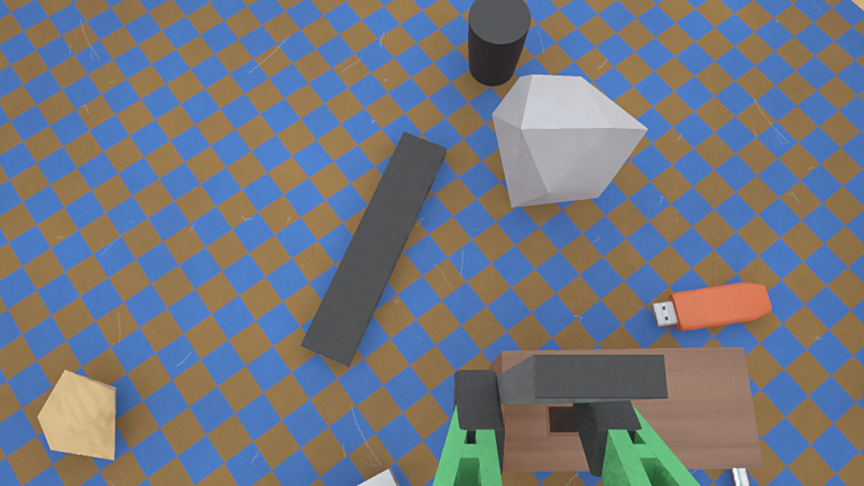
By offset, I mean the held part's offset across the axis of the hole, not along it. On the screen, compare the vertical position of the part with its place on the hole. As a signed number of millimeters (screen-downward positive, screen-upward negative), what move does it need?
+6 mm
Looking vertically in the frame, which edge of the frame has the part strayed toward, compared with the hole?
The top edge
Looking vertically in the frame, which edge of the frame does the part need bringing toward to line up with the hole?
The bottom edge
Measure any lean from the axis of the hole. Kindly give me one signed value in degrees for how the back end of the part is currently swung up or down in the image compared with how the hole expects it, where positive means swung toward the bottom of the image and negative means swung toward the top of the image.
+3°
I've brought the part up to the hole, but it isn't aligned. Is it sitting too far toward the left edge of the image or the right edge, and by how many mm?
The left edge, 18 mm
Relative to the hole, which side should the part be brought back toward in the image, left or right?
Right
